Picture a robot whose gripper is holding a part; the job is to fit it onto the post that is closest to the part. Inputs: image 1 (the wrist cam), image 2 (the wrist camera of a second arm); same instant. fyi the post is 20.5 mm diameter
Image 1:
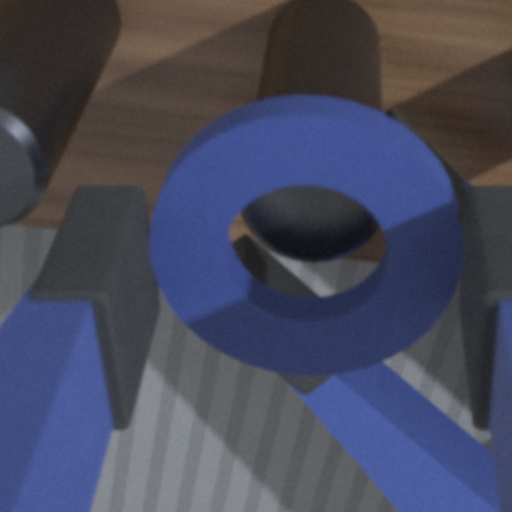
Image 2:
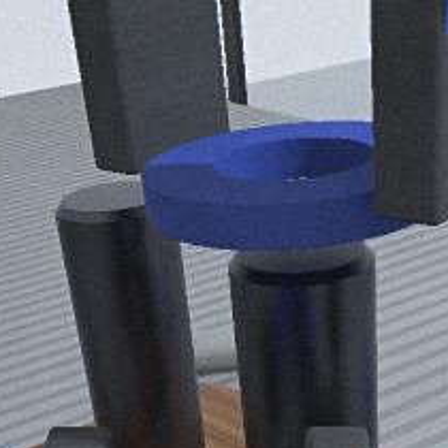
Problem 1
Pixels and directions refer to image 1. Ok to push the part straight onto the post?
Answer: Yes. It's lined up and straight, so slide it straight on.
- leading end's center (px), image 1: (308, 232)
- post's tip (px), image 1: (311, 206)
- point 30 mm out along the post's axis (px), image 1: (301, 339)
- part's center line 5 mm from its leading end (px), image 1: (307, 253)
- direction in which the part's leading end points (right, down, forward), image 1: [0.00, -0.57, 0.82]
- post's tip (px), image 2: (300, 250)
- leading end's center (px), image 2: (297, 200)
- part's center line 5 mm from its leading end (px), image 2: (294, 162)
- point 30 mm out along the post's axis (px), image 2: (286, 6)
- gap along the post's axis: 6.8 mm
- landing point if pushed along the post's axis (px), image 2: (300, 249)
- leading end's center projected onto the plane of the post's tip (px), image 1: (310, 206)
